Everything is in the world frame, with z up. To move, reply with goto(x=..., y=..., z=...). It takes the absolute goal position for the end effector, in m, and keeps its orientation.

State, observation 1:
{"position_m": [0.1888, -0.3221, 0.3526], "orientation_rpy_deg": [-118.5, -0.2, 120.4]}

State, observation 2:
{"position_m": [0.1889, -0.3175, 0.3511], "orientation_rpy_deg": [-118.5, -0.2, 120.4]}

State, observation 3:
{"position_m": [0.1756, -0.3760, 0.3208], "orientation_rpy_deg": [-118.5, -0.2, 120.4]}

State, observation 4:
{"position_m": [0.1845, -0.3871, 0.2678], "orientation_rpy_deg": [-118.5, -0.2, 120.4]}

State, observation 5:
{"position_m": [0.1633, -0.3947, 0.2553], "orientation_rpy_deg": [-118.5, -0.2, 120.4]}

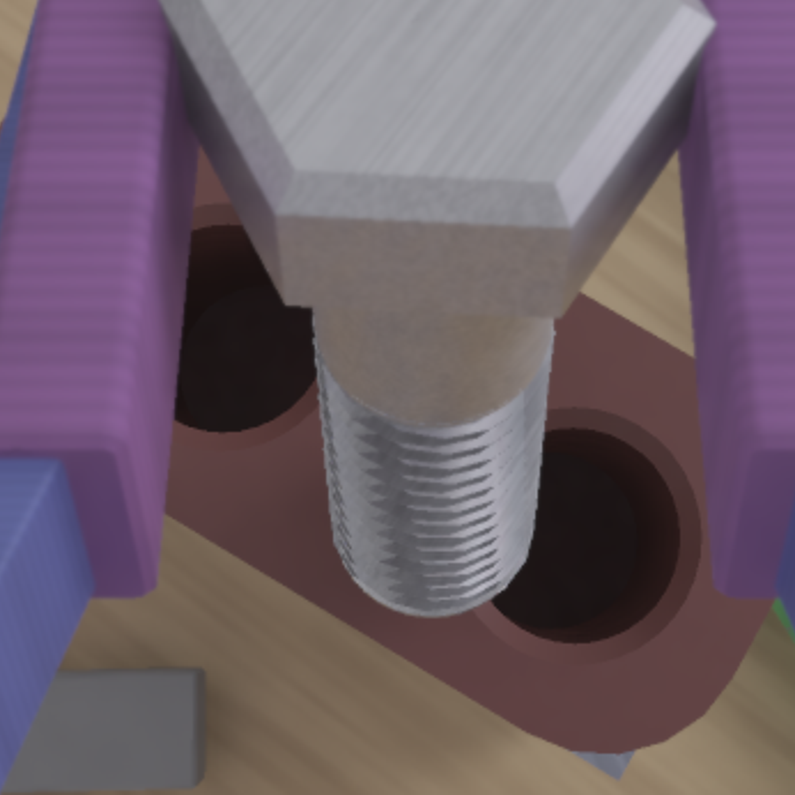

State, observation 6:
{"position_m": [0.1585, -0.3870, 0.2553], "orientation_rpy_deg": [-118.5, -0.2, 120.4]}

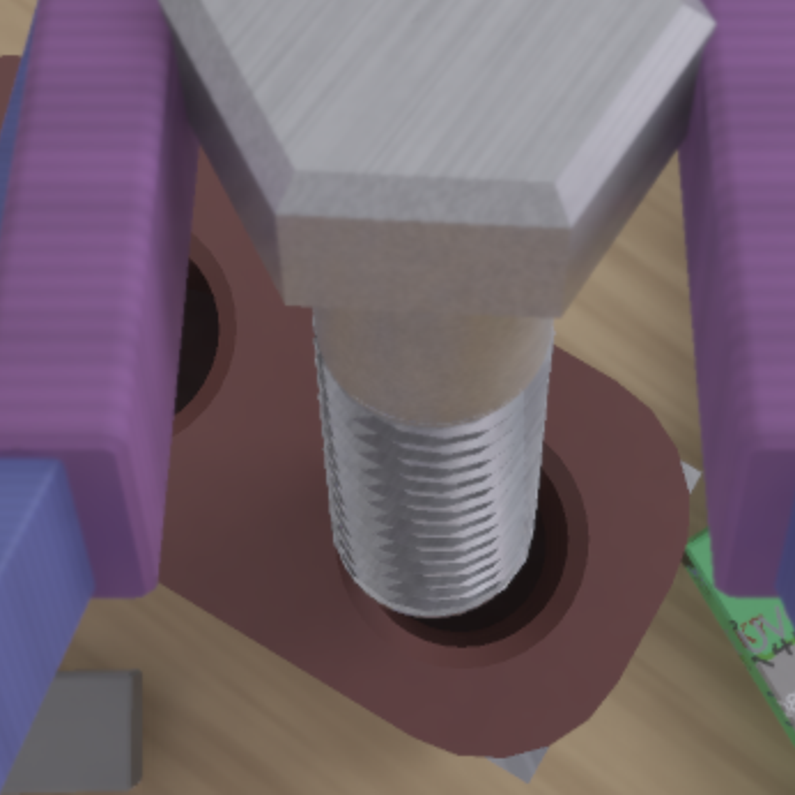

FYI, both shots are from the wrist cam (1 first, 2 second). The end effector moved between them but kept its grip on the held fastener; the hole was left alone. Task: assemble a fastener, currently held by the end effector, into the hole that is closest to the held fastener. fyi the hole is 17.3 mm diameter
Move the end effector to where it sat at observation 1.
goto(x=0.1888, y=-0.3221, z=0.3526)
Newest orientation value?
[-118.5, -0.2, 120.4]
